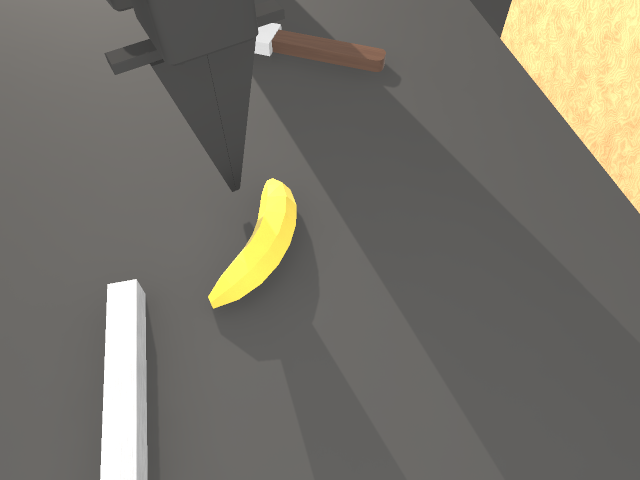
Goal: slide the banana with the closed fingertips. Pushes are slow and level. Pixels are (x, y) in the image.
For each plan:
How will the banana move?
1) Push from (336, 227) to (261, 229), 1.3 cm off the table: It slides, and turns counterclockwise by about 20° (seen from above).
